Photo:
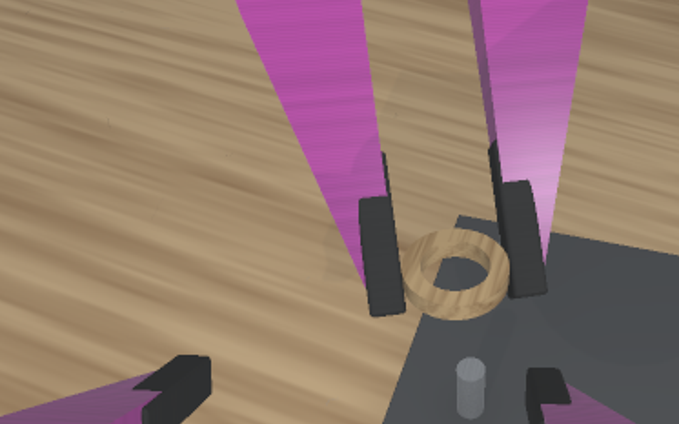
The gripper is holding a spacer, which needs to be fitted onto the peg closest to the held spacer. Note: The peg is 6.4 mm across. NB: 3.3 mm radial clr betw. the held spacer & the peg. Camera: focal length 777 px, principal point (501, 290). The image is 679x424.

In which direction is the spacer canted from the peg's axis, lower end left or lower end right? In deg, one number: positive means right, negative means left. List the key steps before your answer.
Lower end at (455, 281)
10 mm back along its center line: (455, 242)
If it were straight, that would be at (455, 244)
The difference has a component of 0.0 px right
At about 5.64 px/mm, that's 0.0 / 5.64 = 0.0 mm
Its upper end leans asin(0.0 / 10) = 0° that way
=> 0
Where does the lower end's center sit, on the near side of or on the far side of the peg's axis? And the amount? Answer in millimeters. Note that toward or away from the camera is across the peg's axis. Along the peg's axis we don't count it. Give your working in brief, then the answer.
Lower end at (455, 281), peg at (470, 369)
Gap along the axis ≈ 31.8 mm
Pushed straight on, it lands at (456, 375)
Its miss has a component of 5.6 px to the near side
Scale that way ≈ 3.81 px/mm
Offset = 5.6 / 3.81 = 1.5 mm
=> Near side, 1.5 mm
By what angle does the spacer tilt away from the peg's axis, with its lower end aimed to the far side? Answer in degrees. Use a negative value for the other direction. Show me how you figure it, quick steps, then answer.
Lower end at (455, 281)
10 mm back along its center line: (455, 242)
If it were straight, that would be at (455, 244)
The difference has a component of 2.4 px to the far side
At about 4.12 px/mm, that's 2.4 / 4.12 = 0.6 mm
Its upper end leans asin(0.6 / 10) = 3° that way, so its lower end points to the near side
=> -3
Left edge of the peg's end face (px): (456, 369)
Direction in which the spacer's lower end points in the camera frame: [-0.04, 0.68, 0.73]
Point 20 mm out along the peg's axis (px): (471, 313)
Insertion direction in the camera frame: [-0.04, 0.64, 0.77]
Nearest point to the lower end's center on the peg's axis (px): (472, 275)
